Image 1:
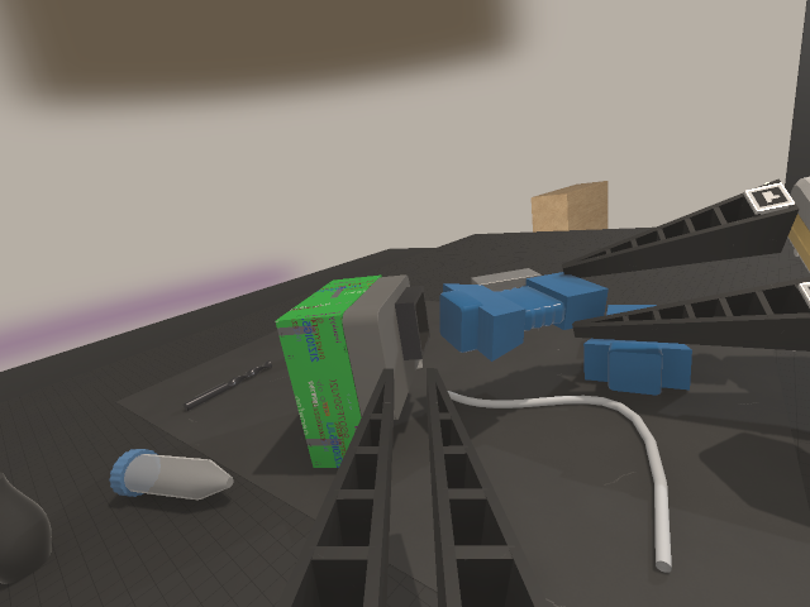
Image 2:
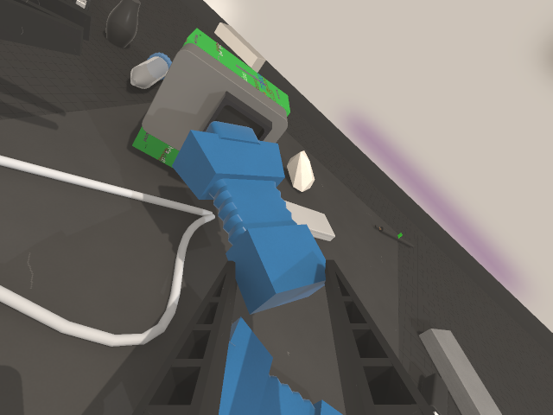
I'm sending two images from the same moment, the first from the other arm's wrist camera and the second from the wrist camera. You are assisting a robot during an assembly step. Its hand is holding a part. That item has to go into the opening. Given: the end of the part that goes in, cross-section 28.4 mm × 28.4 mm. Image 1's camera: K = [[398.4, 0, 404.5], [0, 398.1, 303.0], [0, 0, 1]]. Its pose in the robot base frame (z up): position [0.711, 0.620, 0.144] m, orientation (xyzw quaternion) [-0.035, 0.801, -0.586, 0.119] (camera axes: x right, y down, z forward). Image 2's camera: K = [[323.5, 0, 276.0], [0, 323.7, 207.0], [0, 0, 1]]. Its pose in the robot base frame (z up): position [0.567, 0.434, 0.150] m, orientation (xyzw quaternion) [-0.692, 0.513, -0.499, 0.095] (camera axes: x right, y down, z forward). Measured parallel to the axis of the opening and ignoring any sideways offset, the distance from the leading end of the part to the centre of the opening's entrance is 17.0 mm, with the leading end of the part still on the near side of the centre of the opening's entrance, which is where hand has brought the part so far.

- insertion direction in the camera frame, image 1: [-0.97, 0.08, 0.23]
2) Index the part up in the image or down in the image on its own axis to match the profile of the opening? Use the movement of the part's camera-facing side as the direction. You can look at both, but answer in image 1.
up
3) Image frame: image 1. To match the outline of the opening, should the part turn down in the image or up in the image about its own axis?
up
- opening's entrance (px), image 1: [422, 320]
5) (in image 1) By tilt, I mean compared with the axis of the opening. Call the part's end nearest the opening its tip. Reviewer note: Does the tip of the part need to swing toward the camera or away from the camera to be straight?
The tip needs to swing 32° away from the camera.
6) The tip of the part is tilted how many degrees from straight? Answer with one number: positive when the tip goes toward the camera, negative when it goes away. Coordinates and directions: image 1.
+32°
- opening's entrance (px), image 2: [234, 134]
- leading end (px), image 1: [450, 322]
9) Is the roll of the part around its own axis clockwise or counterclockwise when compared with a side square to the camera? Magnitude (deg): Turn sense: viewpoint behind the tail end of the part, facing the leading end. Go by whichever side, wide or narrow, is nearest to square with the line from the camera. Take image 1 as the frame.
27° counterclockwise
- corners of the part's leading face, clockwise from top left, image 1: [439, 293], [461, 308], [461, 353], [439, 334]
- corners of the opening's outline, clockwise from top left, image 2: [226, 102], [266, 129], [241, 163], [202, 139]
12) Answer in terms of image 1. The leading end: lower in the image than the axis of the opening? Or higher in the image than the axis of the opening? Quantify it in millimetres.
2.1 mm lower
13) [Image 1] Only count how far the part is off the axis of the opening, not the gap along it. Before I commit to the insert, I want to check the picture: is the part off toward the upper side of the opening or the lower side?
It's off toward the lower side in the picture.
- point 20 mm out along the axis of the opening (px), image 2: [231, 149]
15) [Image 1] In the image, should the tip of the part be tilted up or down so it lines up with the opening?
up
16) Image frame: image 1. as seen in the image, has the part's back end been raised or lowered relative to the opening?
it's been raised.
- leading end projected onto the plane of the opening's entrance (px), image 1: [421, 324]
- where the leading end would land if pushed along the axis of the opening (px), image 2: [225, 129]
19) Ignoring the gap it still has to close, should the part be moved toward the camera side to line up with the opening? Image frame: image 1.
No
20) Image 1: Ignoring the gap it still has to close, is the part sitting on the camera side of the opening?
Yes
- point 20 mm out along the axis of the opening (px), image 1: [456, 318]
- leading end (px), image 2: [222, 141]
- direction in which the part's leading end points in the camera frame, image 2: [-0.41, -0.81, 0.42]
